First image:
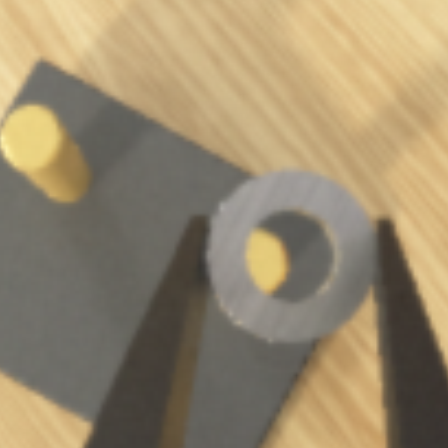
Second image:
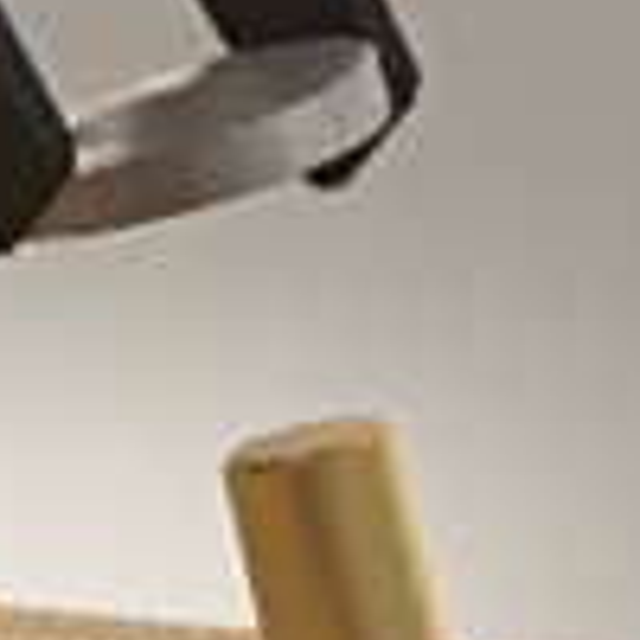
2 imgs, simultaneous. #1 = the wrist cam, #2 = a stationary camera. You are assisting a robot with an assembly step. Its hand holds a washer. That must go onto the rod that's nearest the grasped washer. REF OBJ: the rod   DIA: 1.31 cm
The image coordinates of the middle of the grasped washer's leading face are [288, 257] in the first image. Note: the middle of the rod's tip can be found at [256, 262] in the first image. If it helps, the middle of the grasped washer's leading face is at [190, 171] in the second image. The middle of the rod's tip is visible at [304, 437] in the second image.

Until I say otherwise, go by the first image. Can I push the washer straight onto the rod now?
Not yet. Tilt the washer's rear end 4 degrees to the left, pivoting on its leading end. Shift the washer 0.0044 m to the left. Then slide it straight on.
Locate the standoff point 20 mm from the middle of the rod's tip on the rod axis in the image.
[263, 256]
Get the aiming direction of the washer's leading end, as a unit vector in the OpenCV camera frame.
[-0.19, 0.05, 0.98]
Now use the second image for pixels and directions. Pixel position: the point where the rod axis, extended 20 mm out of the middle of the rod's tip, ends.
[242, 177]
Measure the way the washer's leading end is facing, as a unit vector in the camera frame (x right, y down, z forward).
[0.31, 0.94, 0.17]
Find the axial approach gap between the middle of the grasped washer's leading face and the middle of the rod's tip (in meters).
0.0218 m
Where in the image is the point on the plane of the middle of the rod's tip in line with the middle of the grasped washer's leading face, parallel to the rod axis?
[258, 455]
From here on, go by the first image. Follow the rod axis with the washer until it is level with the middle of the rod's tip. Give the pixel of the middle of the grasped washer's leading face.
[278, 263]
